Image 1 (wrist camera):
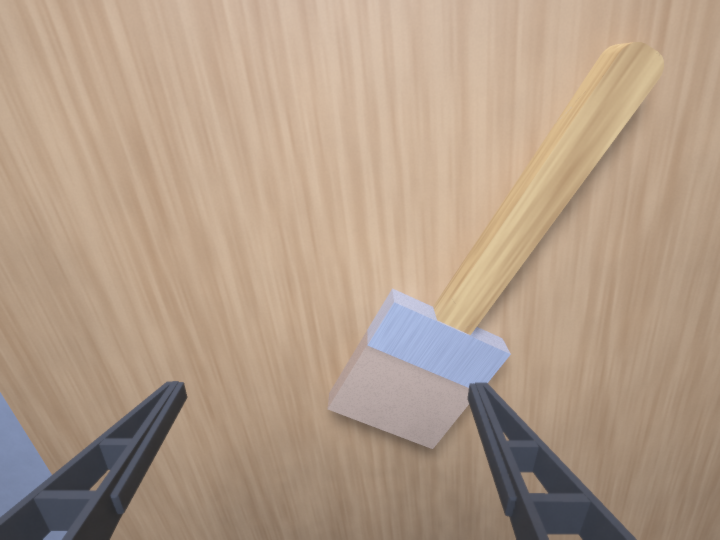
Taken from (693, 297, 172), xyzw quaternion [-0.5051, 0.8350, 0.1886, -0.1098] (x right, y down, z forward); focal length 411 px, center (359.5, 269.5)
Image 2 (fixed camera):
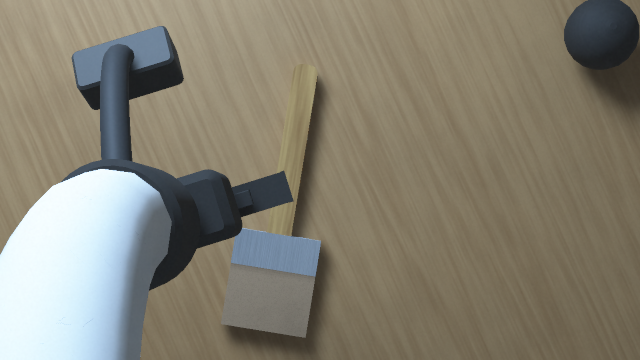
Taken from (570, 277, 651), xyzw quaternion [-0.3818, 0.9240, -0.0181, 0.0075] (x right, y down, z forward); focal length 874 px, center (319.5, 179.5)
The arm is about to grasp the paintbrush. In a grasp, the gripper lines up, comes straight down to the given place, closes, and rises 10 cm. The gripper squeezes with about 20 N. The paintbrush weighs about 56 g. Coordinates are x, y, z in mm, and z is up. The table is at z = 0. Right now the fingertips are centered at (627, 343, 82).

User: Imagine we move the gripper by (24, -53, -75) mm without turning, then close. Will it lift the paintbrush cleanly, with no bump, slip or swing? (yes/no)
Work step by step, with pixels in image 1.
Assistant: Open fingertips: (328, 169) and (528, 169)
Their height above the table: 7 mm
Way in: a finger hits the paintbrush at (535, 175).
Answer: no

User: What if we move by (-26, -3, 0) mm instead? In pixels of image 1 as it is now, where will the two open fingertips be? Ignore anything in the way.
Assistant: (246, 445) and (507, 446)

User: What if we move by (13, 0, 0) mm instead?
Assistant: (157, 356) and (450, 357)
